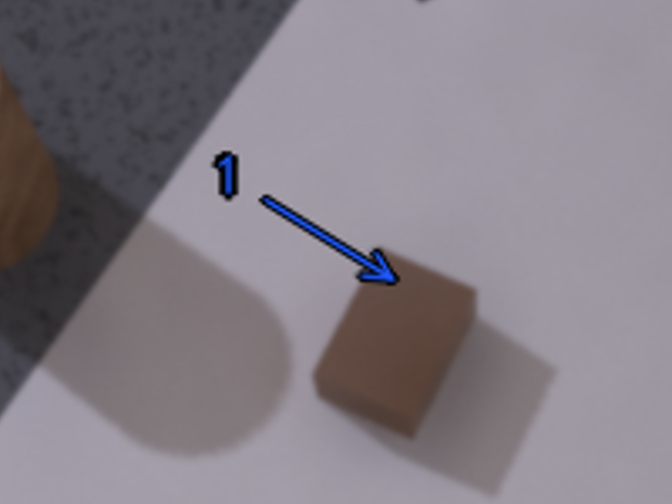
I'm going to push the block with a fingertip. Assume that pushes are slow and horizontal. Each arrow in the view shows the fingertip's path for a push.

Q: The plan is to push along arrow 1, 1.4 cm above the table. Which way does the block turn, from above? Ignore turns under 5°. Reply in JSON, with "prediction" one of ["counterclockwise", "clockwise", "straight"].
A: {"prediction": "clockwise"}

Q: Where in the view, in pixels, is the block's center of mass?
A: (396, 344)

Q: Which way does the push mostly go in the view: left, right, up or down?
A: right
